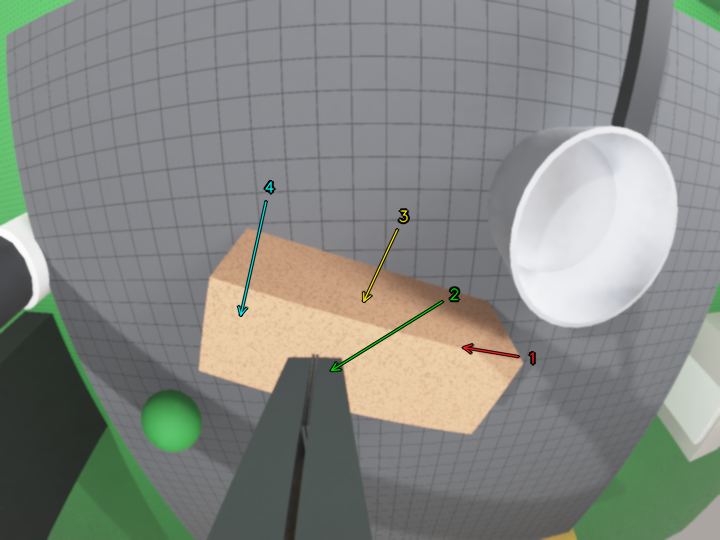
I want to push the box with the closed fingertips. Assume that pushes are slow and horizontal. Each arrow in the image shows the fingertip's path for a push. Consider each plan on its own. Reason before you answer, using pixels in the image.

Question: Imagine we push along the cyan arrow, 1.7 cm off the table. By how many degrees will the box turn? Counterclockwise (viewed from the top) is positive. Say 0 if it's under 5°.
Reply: Center of mass: (360, 335)
Path: (266, 201) to (240, 315)
Looking along the push, its line passes 8.8 cm right of the center of mass.
Pushing on the right turns it counterclockwise.
Answer: 31

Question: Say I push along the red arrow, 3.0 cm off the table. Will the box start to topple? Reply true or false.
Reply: Center of mass: (360, 335)
Path: (518, 356) to (463, 347)
The push is 3.0 cm up, and the edge of the base is 10.0 cm past the center of mass.
Tipping takes table friction over about 3.3, and most tables have less.
Answer: false
